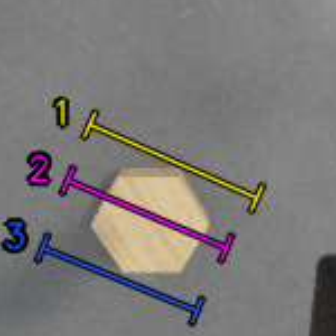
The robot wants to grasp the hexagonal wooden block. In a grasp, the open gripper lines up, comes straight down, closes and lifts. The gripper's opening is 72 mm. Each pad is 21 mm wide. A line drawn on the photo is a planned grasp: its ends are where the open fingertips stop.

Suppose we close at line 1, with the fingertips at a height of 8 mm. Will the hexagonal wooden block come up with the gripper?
No
